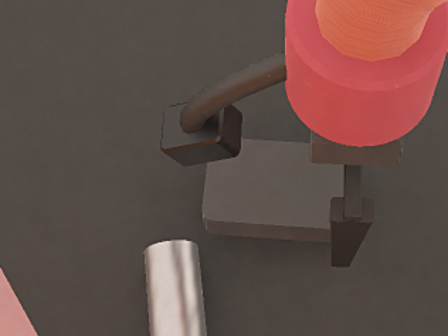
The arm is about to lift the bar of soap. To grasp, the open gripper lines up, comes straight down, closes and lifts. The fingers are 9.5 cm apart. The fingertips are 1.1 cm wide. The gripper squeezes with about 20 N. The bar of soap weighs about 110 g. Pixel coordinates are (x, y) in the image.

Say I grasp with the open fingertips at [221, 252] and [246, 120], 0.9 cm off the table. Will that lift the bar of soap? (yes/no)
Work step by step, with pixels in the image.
Way in: clear.
The fingers overlap it by 1.7 cm from their tips.
Width at the pads: 5.8 cm
Once gripped, the pads press on it head-on.
Weight: about 110 g
Center of mass: [274, 189], 2.8 cm horizontally from the middle of where it's gripped
The pads can hold that.
Answer: yes
